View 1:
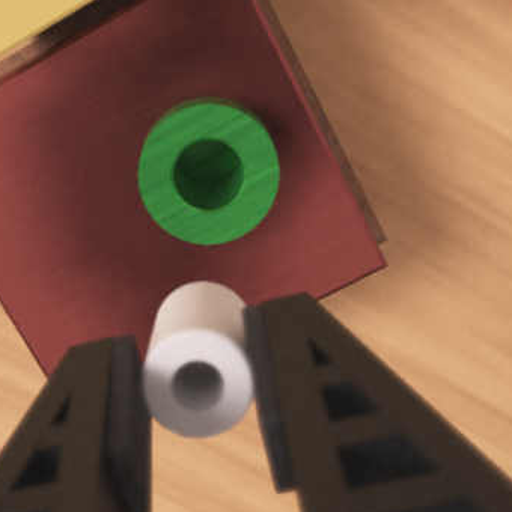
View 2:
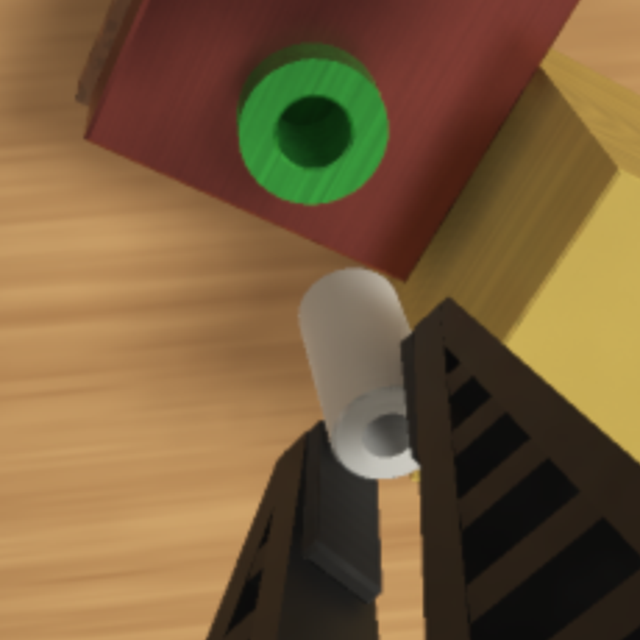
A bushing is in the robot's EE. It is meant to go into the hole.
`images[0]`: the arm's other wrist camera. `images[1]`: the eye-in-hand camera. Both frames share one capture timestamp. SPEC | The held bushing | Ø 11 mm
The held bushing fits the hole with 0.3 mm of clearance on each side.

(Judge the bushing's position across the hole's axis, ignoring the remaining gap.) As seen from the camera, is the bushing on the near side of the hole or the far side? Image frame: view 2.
near
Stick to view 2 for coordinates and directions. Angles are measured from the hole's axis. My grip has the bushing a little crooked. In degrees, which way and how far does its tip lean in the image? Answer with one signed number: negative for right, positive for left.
3°
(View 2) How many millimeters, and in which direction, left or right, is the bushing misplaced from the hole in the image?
1.0 mm, left
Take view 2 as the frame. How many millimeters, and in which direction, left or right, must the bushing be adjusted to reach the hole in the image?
1.0 mm, right
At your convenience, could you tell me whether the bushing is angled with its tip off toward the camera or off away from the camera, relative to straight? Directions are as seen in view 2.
Toward
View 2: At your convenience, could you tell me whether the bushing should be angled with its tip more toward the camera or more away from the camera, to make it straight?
Away
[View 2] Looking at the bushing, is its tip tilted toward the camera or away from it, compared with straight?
toward
